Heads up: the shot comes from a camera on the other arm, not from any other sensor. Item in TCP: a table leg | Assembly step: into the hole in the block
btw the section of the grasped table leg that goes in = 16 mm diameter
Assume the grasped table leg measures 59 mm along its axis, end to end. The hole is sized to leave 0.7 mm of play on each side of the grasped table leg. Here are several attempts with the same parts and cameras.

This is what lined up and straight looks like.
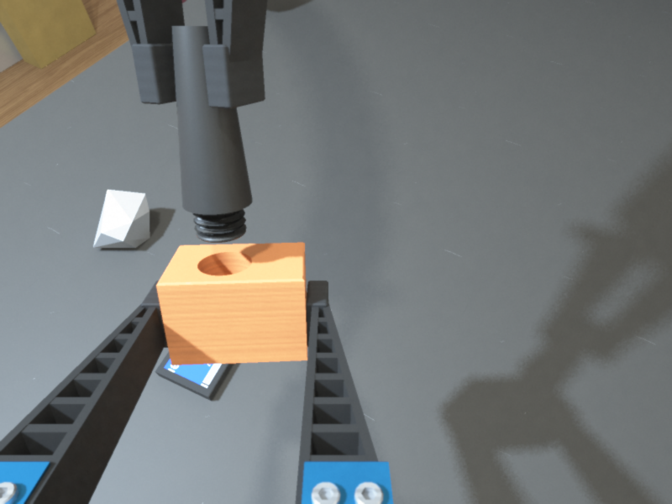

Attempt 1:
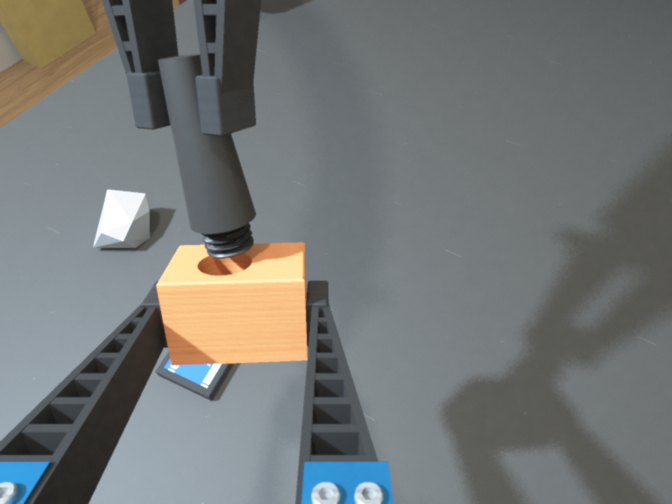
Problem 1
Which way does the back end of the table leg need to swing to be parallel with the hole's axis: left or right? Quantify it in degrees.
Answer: right, 7°

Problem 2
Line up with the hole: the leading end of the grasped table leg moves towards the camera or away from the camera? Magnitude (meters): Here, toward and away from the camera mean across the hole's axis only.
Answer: towards, 0.003 m
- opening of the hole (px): (225, 263)
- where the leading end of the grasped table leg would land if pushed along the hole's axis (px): (231, 258)
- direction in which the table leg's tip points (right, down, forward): [0.12, 0.88, 0.45]

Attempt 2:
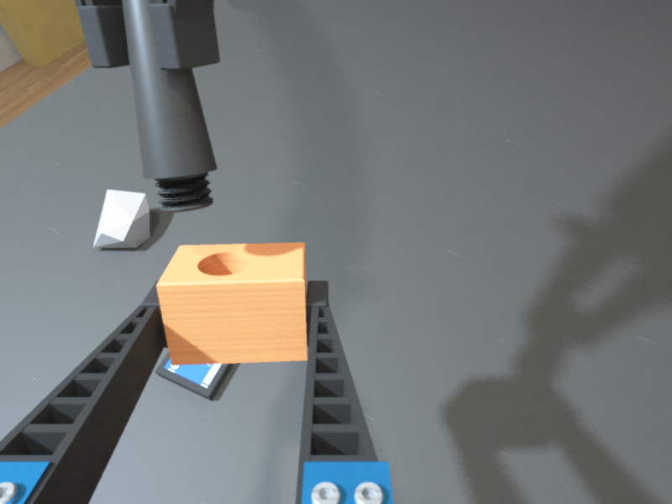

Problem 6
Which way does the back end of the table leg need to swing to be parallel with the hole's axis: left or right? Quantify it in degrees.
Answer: right, 3°

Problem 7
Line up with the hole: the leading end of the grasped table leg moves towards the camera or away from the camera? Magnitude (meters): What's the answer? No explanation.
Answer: 0.000 m
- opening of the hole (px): (225, 263)
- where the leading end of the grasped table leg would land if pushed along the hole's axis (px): (196, 267)
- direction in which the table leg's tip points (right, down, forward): [0.09, 0.95, 0.28]

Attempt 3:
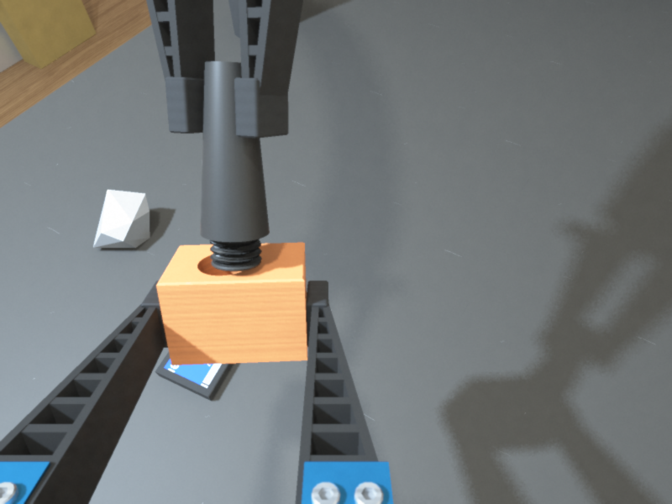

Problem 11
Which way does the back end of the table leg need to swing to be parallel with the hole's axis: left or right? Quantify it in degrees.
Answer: left, 4°

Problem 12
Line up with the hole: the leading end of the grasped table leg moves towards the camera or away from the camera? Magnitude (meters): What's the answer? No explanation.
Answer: away, 0.005 m
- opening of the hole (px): (225, 263)
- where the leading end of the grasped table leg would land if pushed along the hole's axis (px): (237, 268)
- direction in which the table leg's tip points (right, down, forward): [-0.03, 0.95, 0.31]

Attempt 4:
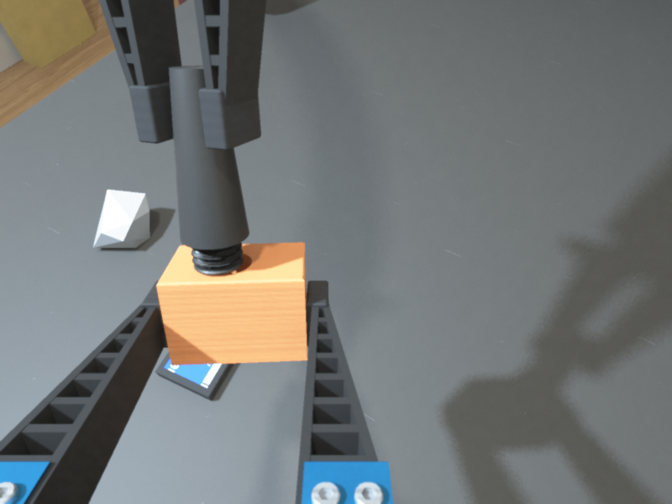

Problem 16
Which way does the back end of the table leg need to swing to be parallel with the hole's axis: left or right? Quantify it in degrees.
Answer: 0°

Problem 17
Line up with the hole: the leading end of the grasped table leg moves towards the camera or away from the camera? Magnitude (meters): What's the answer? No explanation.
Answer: away, 0.002 m
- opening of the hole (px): (225, 263)
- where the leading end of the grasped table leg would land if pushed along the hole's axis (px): (219, 266)
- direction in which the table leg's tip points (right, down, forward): [0.00, 0.90, 0.43]

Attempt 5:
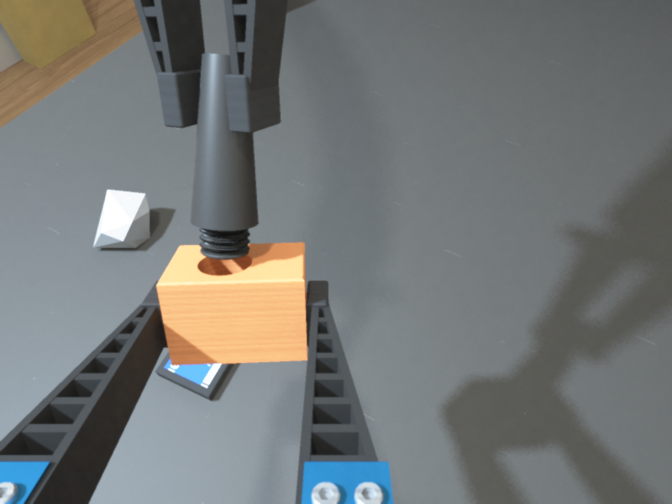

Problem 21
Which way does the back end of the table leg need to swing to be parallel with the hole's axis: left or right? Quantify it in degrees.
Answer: left, 6°

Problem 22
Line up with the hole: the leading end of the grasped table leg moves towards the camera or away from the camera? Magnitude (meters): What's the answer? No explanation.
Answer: towards, 0.001 m
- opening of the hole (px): (225, 263)
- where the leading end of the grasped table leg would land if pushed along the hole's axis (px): (226, 262)
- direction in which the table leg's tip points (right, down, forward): [-0.08, 0.95, 0.30]

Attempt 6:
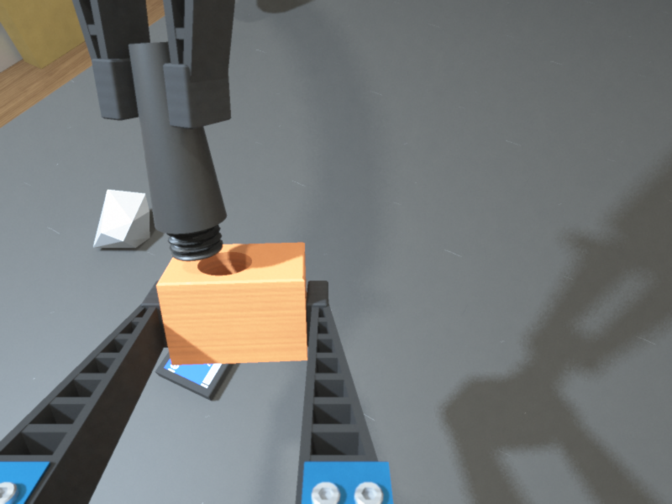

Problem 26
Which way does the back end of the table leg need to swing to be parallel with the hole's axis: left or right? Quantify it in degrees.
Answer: right, 3°

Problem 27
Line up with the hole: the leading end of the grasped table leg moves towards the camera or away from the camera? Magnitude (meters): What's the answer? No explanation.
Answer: away, 0.003 m
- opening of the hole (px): (225, 263)
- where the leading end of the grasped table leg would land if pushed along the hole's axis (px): (200, 270)
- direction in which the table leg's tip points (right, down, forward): [0.06, 0.90, 0.42]

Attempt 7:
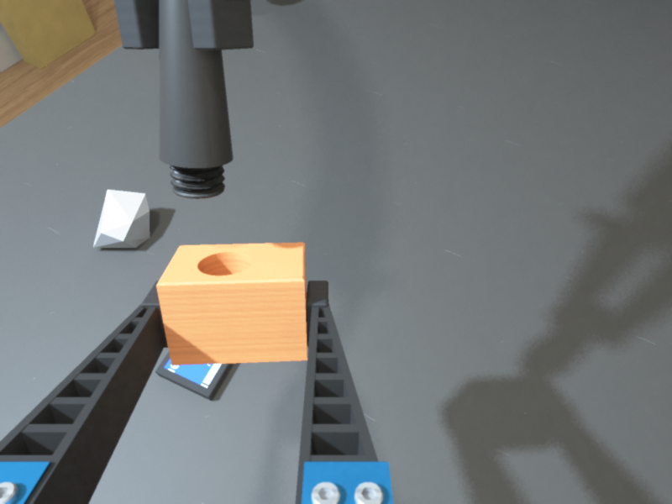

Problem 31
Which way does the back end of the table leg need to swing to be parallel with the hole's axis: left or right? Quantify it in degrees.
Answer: left, 4°

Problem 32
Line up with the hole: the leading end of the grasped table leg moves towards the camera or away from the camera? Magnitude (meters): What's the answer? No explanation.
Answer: towards, 0.003 m
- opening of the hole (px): (225, 263)
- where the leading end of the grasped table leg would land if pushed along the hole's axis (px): (208, 261)
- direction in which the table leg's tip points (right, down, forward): [-0.08, 0.89, 0.45]
